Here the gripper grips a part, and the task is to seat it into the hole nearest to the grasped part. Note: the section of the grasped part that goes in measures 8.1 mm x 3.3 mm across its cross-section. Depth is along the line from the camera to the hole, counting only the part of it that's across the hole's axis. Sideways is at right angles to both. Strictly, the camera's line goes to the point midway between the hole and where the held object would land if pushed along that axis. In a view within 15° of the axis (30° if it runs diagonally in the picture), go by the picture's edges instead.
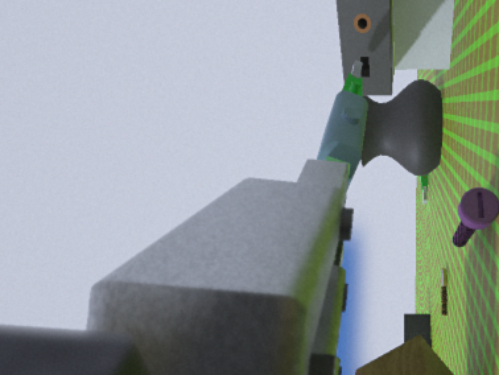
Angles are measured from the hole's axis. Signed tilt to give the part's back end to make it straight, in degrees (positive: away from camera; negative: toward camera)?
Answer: -7°
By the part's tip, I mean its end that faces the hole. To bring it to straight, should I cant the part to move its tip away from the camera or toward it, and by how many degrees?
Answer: Tip away from the camera, 7°
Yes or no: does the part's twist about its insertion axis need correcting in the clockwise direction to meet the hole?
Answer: No
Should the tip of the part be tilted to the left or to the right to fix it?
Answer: The tip should be tilted to the right.
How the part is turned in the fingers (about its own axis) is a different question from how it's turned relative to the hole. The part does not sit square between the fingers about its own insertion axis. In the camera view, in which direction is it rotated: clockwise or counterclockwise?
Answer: Clockwise
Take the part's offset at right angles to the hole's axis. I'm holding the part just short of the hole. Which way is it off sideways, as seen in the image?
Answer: Left.
